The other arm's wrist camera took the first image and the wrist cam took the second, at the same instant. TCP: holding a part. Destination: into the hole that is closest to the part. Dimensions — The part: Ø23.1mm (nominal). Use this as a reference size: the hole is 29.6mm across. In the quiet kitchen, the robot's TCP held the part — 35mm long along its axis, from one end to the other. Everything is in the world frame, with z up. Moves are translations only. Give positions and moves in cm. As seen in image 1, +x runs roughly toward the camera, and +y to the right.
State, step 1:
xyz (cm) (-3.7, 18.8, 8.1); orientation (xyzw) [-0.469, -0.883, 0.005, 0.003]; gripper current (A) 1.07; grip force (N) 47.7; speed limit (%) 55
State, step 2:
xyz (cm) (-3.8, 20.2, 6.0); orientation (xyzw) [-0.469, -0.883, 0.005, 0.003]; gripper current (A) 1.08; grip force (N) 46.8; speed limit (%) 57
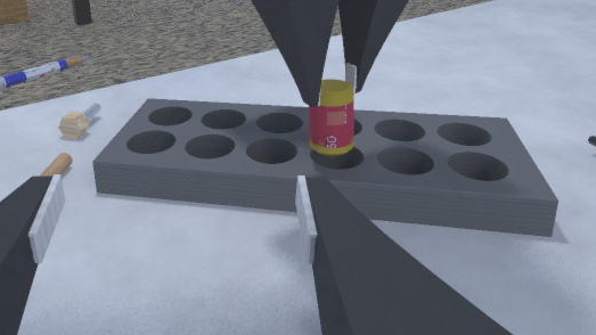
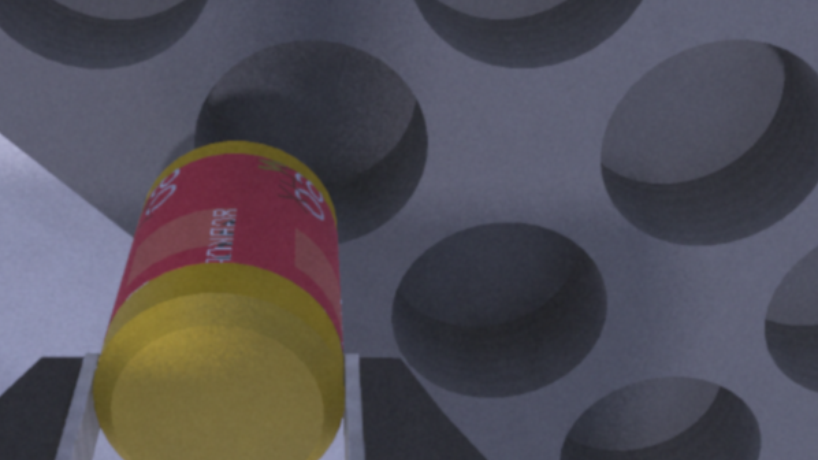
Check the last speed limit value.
57%
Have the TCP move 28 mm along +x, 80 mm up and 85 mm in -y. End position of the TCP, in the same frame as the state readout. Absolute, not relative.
(-1.0, 11.7, 14.0)
